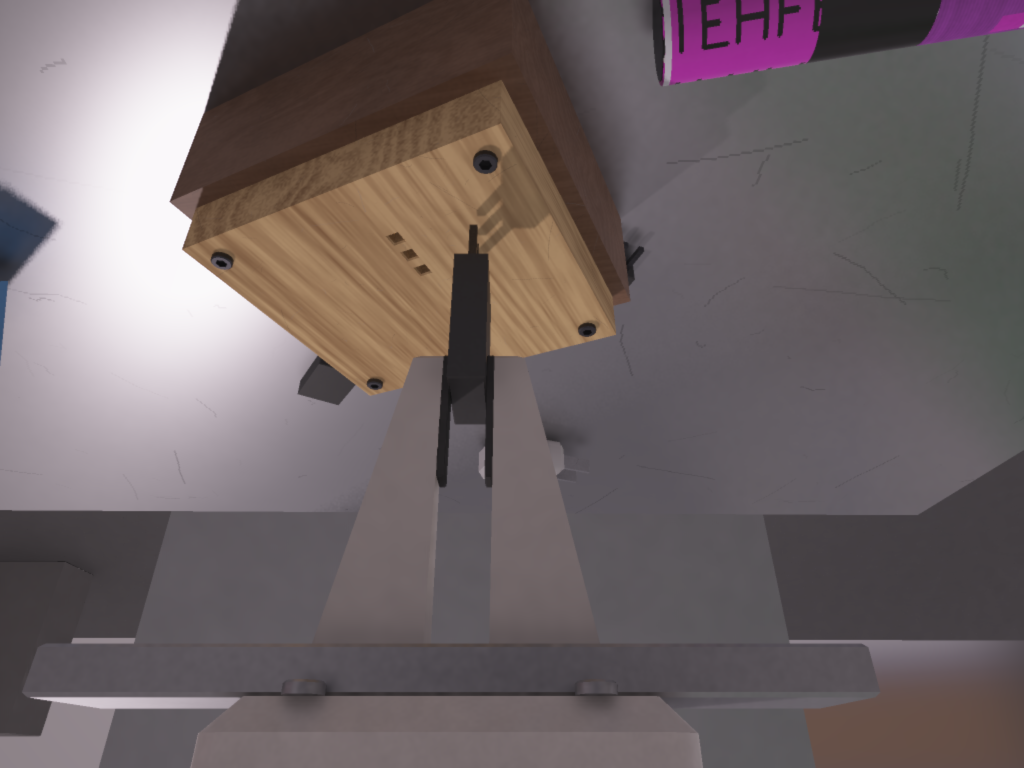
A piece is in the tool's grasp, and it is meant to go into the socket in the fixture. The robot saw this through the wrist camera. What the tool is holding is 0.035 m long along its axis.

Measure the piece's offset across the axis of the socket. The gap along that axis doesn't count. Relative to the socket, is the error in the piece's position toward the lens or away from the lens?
Toward the lens

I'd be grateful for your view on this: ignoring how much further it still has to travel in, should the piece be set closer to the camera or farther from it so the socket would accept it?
farther

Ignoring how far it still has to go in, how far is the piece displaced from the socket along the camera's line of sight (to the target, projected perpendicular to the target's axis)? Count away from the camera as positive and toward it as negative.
-6 mm

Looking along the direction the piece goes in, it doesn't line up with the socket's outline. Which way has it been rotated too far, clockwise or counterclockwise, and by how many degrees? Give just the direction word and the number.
clockwise 24

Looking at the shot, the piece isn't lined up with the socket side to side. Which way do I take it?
Left

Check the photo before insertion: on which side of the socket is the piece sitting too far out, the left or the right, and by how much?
The right, 13 mm
